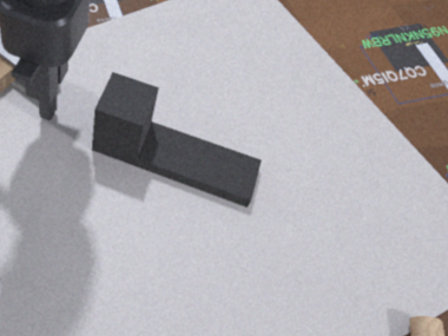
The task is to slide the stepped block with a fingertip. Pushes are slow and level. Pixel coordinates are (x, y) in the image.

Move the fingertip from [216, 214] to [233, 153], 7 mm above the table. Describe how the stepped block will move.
It slides, and turns counterclockwise by about 30° (seen from above).
